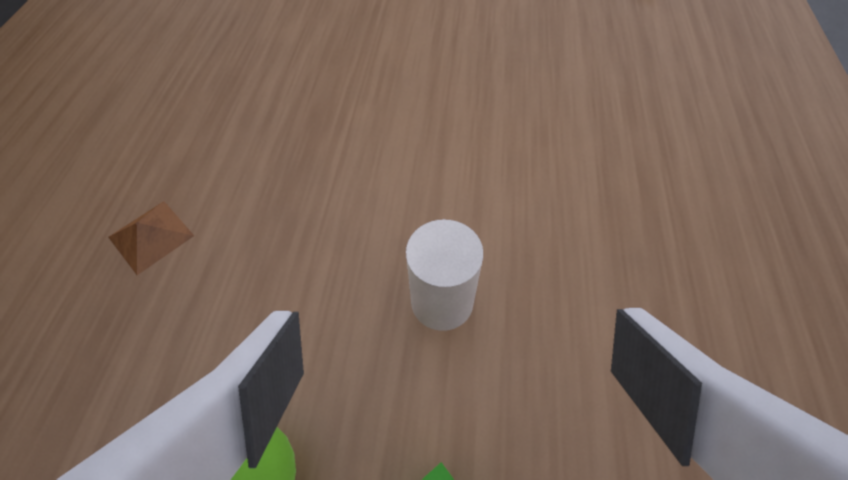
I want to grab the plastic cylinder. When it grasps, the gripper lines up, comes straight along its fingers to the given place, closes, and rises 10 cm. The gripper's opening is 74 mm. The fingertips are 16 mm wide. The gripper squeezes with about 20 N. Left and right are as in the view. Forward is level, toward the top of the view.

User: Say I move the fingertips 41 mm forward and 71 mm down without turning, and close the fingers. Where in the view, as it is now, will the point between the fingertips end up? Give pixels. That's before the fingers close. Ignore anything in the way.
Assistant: (446, 300)

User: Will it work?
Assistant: Yes

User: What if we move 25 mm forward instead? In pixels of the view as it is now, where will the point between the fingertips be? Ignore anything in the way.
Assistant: (453, 251)

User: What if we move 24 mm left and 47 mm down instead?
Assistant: (378, 388)

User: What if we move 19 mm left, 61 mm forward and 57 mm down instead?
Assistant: (400, 244)

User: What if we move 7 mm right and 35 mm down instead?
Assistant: (473, 378)
